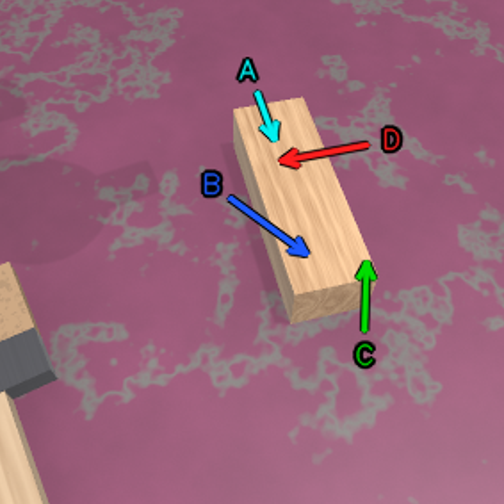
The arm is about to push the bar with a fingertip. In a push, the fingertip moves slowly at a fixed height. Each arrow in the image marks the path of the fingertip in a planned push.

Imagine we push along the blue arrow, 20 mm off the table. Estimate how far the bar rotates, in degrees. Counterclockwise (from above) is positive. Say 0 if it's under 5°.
15
